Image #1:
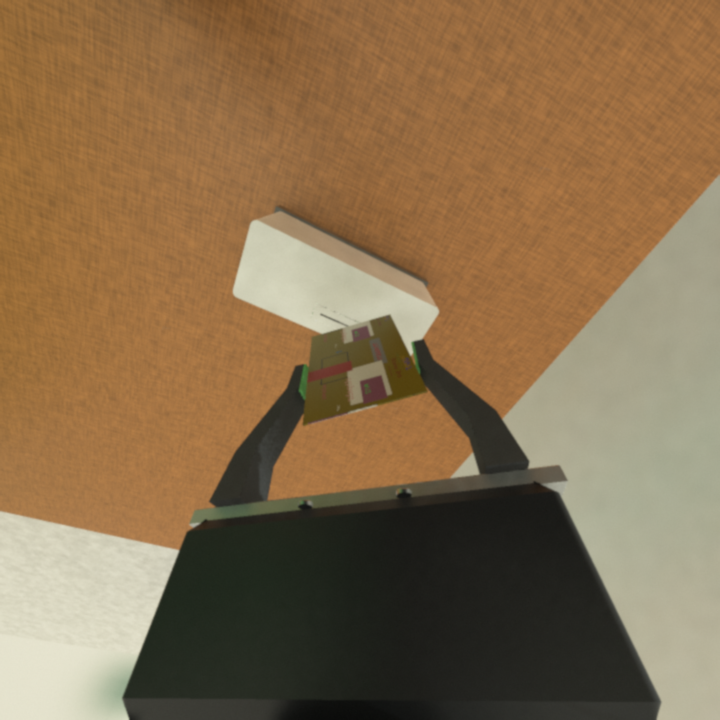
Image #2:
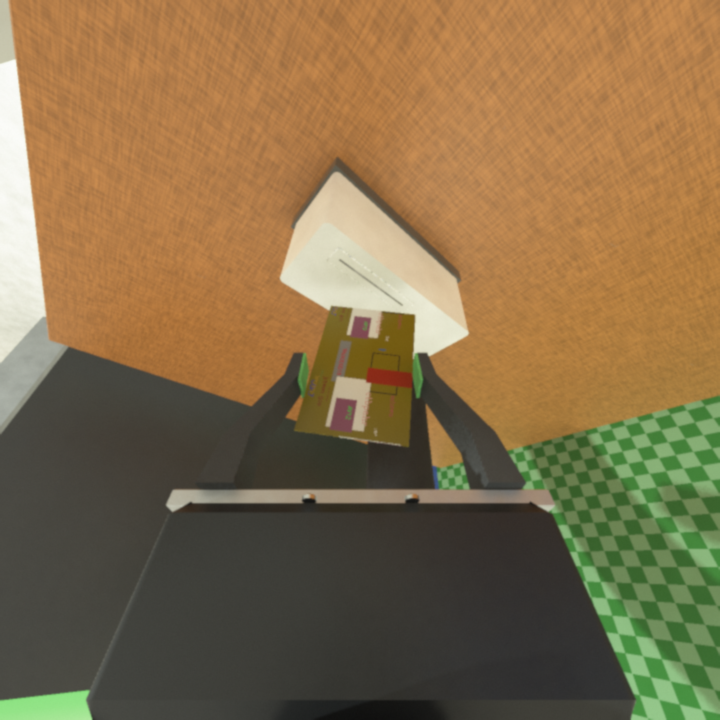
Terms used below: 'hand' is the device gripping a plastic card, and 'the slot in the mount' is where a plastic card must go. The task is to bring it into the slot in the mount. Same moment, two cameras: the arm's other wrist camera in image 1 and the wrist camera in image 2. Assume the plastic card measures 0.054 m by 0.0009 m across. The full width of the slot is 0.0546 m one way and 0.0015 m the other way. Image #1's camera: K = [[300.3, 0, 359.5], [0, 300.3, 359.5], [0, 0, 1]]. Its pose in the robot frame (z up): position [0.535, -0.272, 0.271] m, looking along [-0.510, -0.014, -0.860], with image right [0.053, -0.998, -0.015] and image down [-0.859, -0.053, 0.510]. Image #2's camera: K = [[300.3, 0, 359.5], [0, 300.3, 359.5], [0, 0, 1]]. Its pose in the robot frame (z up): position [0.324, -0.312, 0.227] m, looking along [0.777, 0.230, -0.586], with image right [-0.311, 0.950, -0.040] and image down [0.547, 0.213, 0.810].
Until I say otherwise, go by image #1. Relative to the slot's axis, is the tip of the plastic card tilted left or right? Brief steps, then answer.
Tip at [350, 326]
50 mm back along its center line: [357, 364]
If it were straight, that would be at [346, 365]
The difference has a component of 10.2 px right
At about 1.93 px/mm, that's 10.2 / 1.93 = 5.3 mm
Its tail end leans asin(5.3 / 50) = 6° that way, so its tip points left
Answer: Left

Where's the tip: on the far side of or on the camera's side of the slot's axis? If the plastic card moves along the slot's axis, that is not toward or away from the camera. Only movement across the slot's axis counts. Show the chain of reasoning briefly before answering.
Image #1: tip at [350, 326], slot at [355, 329]
Image #2: tip at [372, 310], slot at [373, 284]
Let g be the gap along the axis, d the offset away from image #1's camera, and s the offset to the right in image #1
s ≈ -3.4 mm
In image #1 it looks -2.1 mm out along the axis: 0.42 g + 0.91 d + 0.02 s = -2.1
In image #2 it looks 16.0 mm out along the axis: 0.64 g - 0.72 d - 0.28 s = 16.0
Solving: g = 13.8 mm, d = -8.6 mm
Answer: Camera's side

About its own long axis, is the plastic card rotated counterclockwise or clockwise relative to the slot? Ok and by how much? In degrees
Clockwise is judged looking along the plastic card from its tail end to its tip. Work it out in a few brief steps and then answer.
Across its tip, its midline runs from [314, 336] to [388, 315]
Matched to the slot, that would run from [314, 311] to [384, 339]
So it's rolled about 41° counterclockwise
Answer: Counterclockwise, 41°

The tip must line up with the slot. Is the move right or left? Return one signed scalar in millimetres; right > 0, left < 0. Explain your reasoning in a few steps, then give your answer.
Tip at [350, 326], slot at [355, 329]
Gap along the axis ≈ 13.8 mm
Pushed straight in, it lands at [351, 317]
Its miss has a component of 4.8 px left
Scale that way ≈ 1.41 px/mm
Offset = 4.8 / 1.41 = 3.4 mm
Answer: 3.4

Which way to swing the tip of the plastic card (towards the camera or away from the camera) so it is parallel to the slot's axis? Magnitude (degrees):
Towards, 1°
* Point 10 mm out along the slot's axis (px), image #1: [355, 335]
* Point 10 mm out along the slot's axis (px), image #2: [373, 294]
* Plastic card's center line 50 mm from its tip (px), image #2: [361, 374]
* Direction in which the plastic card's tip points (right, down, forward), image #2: [0.15, -0.79, 0.59]
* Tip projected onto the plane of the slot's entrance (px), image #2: [373, 295]
